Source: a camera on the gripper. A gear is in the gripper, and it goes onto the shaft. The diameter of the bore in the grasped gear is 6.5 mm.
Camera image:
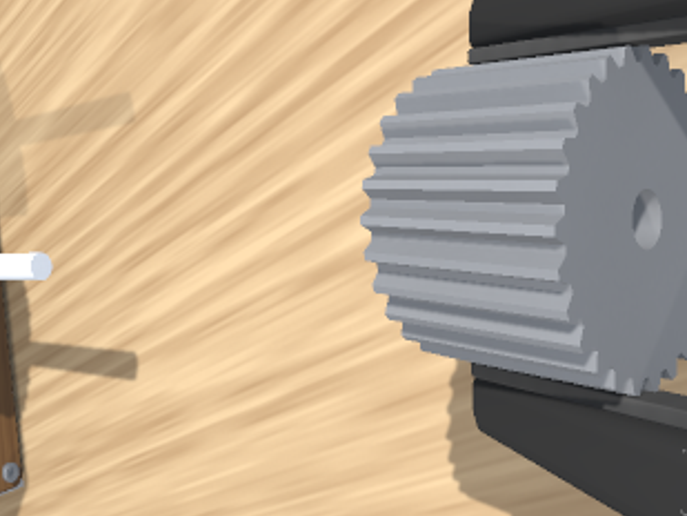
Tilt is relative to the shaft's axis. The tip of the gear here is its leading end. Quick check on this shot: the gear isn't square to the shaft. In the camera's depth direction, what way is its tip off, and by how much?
Away from the camera, 8.4°
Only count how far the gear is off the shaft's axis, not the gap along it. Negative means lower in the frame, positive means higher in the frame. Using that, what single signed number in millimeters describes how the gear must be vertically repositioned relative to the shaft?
-6 mm
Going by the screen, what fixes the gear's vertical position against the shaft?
Bring it lower
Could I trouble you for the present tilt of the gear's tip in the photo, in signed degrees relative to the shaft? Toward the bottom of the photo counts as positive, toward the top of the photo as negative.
-6.0°
